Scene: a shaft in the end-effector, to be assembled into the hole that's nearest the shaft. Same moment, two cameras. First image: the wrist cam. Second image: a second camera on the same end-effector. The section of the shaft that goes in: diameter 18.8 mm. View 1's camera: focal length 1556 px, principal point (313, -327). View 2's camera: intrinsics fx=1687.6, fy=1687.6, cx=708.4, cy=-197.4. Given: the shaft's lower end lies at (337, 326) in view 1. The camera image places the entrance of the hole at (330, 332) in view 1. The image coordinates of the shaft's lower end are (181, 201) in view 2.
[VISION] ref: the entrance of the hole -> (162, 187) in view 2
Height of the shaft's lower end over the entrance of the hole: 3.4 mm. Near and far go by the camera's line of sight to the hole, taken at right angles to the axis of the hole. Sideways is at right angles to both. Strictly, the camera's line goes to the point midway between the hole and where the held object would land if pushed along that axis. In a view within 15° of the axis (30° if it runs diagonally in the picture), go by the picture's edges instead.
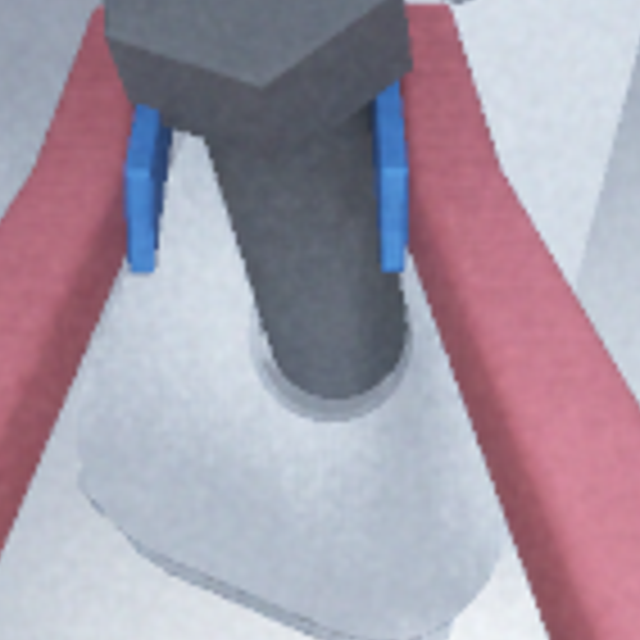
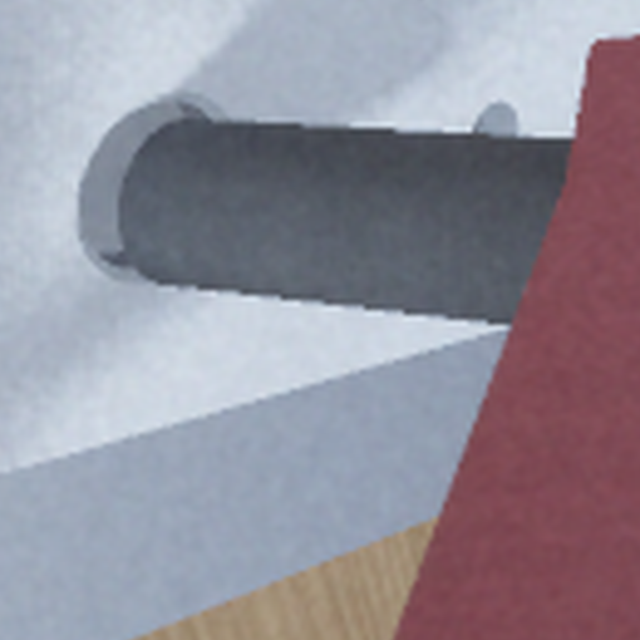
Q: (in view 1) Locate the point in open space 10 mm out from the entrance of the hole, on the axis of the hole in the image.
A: (331, 315)
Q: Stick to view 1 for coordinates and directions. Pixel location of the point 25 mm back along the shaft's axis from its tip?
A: (317, 242)
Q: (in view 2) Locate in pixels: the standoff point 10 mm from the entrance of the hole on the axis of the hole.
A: (216, 209)
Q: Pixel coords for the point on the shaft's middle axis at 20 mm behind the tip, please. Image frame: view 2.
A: (315, 212)
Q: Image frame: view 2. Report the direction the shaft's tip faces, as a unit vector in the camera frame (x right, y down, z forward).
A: [-0.88, 0.05, 0.47]
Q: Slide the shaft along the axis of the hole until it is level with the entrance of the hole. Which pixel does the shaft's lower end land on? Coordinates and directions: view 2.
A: (163, 193)
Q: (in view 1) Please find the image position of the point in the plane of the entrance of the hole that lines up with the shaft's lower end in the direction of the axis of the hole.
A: (337, 332)
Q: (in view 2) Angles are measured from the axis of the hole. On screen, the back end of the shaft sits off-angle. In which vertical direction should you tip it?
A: Down
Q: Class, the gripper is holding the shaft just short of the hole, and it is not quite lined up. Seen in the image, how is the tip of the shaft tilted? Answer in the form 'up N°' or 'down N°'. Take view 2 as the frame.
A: down 12°
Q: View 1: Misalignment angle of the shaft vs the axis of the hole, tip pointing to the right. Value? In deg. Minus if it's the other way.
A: 7
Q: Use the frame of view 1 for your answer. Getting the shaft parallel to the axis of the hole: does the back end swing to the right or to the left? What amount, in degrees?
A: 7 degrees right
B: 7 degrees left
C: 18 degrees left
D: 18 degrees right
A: A
